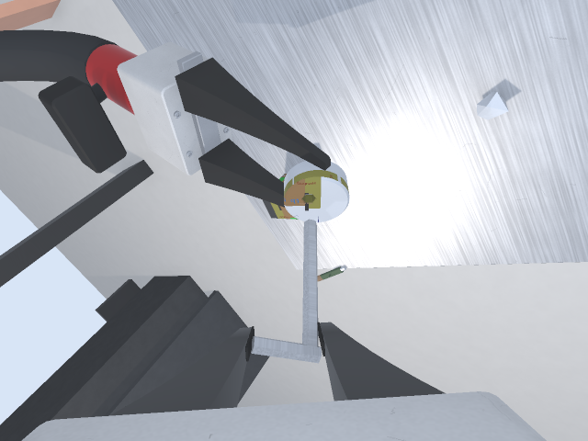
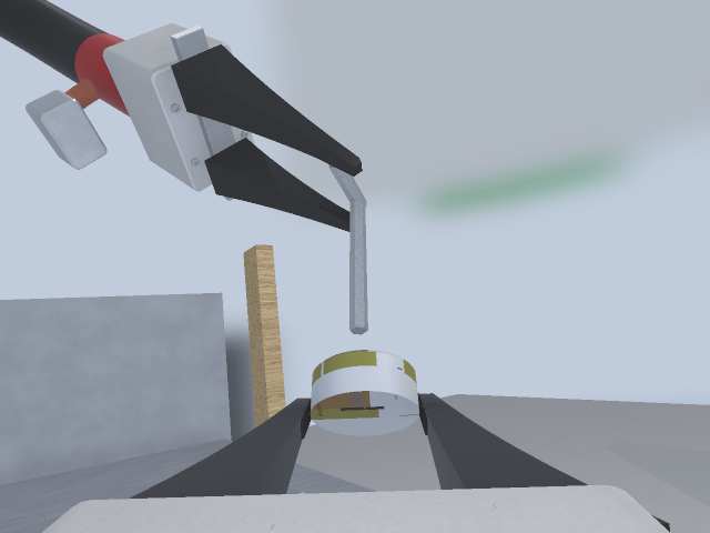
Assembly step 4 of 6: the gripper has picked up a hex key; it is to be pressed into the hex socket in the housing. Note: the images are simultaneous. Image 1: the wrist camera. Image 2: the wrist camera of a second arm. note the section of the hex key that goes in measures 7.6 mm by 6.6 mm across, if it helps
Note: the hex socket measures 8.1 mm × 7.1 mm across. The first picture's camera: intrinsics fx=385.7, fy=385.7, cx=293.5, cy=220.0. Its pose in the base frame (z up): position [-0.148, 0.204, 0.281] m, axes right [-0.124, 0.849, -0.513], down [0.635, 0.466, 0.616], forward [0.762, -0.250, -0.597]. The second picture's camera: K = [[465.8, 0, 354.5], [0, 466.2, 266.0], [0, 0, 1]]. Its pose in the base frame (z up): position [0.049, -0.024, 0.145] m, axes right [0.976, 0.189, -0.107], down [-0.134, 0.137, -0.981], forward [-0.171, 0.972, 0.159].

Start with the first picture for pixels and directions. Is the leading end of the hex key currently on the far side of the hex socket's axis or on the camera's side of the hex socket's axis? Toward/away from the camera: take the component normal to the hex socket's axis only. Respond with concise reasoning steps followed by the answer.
The first picture: tip at (310, 222), hex socket at (309, 199)
The second picture: tip at (358, 330), hex socket at (354, 369)
Let g be the gap along the axis, d the offset away from the first picture's camera, and s the offset to the right in the first picture
s ≈ 0.0 mm
In the first picture it looks 13.3 mm out along the axis: 0.72 g + 0.69 d = 13.3
In the second picture it looks 1.8 mm across the axis (right is positive): 1.0 d + 0.02 s = 1.8
Solving: g = 16.7 mm, d = 1.8 mm
Answer: far side

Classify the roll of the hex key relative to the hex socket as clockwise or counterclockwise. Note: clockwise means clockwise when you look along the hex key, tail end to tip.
clockwise

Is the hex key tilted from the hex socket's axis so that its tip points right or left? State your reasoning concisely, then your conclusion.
Tip at (310, 222)
50 mm back along its center line: (310, 303)
If it were straight, that would be at (314, 303)
The difference has a component of 4.2 px left
At about 2.11 px/mm, that's 4.2 / 2.11 = 2.0 mm
Its tail end leans asin(2.0 / 50) = 2° that way, so its tip points right
Answer: right

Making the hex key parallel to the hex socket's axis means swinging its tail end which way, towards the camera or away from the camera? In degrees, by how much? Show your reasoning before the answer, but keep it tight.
If it were straight, the hex key would be seen about 50° from end-on
It's seen about 50° from end-on
Its tail end leans 50 - 50 = 0°
Answer: 0 degrees

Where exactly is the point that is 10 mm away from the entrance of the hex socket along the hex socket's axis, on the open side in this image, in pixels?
(309, 211)

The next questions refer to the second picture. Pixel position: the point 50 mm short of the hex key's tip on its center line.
(357, 236)

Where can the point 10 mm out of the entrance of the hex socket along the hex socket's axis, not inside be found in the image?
(354, 345)

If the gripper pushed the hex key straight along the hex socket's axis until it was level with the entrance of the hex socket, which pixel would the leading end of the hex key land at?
(359, 369)

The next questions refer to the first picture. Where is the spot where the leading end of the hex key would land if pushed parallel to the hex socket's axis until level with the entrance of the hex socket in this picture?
(309, 201)

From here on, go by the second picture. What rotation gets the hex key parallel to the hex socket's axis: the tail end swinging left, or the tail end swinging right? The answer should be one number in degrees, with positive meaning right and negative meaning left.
-1
